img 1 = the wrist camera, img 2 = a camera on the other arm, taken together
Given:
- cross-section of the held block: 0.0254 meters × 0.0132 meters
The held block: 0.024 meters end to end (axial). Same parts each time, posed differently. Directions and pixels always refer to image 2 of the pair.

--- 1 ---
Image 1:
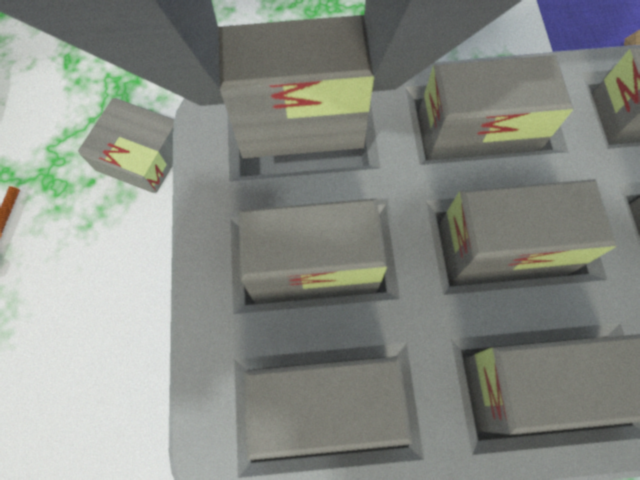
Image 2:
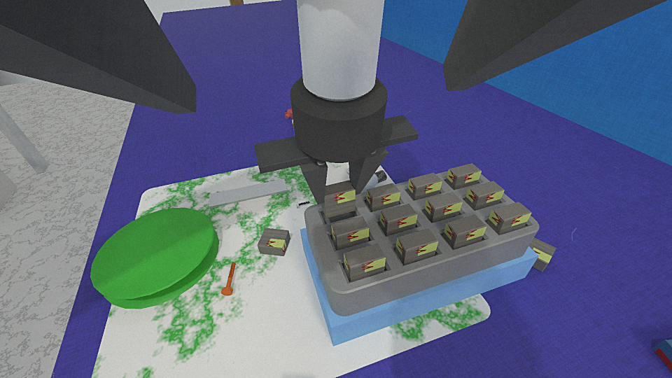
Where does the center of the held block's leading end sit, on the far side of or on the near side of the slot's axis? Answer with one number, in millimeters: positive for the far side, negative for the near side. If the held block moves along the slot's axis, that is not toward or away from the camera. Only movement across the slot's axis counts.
0.0

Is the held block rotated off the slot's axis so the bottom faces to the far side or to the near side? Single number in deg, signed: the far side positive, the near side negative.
0

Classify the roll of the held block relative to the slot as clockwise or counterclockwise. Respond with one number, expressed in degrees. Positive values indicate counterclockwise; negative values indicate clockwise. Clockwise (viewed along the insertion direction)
0
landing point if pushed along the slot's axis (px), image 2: (338,211)

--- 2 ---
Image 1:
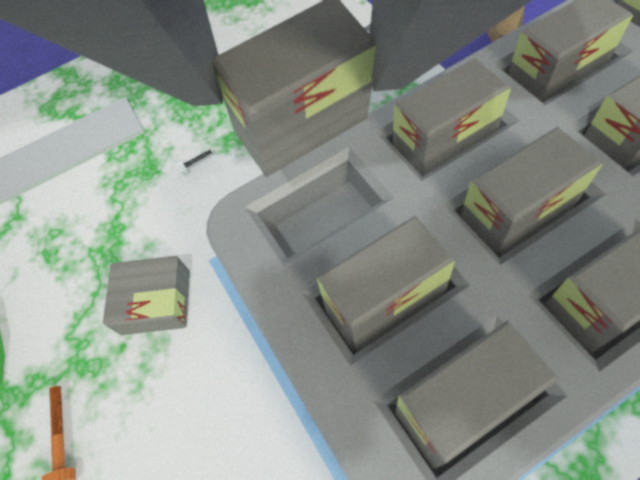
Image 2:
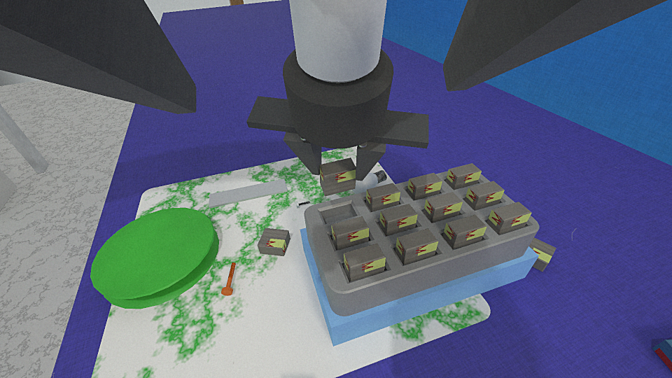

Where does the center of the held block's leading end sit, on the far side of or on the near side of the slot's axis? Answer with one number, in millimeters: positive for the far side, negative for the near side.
+4.8

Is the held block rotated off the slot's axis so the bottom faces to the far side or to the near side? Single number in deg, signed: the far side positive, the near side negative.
+10

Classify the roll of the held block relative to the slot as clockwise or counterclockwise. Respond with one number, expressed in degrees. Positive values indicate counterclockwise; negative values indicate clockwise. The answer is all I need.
0
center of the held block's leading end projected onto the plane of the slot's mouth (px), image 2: (338,207)
